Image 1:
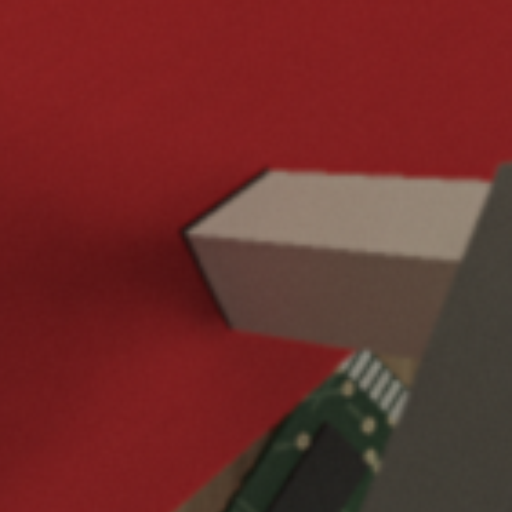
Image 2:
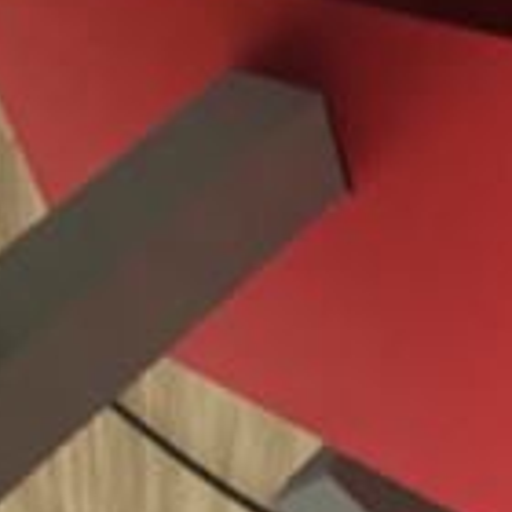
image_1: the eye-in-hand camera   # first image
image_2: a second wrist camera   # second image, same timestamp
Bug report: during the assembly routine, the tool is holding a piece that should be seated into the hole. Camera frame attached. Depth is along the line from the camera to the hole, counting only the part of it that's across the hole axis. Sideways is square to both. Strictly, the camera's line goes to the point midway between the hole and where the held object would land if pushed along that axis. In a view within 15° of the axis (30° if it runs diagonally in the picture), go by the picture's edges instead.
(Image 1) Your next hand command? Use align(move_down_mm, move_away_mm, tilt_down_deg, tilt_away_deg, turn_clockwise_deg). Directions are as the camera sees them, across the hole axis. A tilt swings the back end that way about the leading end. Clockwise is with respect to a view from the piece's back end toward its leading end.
align(-0.1, -0.2, -2, -1, 0)

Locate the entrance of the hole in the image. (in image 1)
(248, 247)

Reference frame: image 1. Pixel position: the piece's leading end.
(252, 249)

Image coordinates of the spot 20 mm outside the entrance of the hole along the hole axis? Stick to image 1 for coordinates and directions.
(389, 253)

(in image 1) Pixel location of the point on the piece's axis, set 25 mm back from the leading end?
(439, 269)

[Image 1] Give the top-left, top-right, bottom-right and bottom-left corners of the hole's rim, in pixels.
(177, 230), (267, 166), (314, 263), (229, 332)

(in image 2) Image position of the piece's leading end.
(287, 129)

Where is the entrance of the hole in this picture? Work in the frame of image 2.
(291, 129)

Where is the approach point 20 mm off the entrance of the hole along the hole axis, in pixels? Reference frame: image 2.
(122, 281)

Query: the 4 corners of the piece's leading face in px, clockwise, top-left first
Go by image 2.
(228, 67), (321, 94), (347, 193), (256, 161)

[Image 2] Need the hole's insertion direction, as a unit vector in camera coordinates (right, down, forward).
[0.73, -0.58, 0.37]

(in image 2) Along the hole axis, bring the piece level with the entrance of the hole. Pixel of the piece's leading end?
(290, 127)

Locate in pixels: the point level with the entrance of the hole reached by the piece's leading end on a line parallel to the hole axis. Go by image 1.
(250, 249)

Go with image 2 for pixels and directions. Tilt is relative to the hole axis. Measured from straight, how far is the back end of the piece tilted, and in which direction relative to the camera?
2°, toward the camera
